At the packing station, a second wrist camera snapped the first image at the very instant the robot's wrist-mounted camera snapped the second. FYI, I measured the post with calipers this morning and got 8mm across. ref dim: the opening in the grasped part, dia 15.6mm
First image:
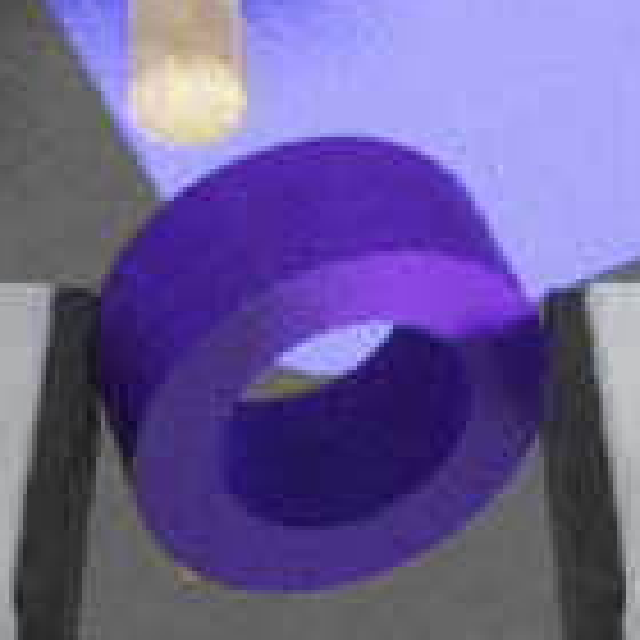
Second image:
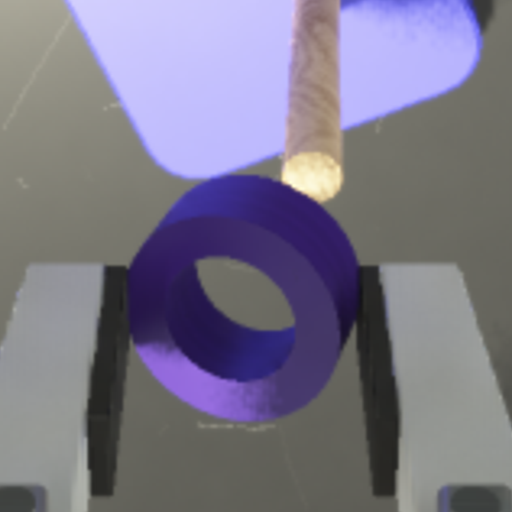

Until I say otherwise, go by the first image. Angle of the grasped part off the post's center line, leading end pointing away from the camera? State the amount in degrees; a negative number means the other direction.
-6

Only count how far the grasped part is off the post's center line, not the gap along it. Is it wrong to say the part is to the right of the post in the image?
No

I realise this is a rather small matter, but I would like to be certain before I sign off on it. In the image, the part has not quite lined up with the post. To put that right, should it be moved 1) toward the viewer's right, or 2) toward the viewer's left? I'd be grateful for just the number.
2

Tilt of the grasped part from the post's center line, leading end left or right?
left

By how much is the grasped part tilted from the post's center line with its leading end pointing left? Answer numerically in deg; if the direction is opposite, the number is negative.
14

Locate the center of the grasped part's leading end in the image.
[290, 301]

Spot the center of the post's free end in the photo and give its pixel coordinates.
[185, 100]

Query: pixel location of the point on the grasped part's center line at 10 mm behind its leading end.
[342, 416]

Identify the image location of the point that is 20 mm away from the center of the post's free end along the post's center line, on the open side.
[190, 284]

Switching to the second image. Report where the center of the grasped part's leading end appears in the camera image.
[257, 272]

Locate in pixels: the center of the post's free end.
[311, 177]

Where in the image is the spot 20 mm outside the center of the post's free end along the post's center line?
[309, 267]

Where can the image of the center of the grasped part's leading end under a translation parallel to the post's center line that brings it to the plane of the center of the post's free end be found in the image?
[266, 174]

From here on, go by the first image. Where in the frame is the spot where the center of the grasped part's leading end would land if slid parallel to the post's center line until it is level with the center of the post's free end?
[275, 100]
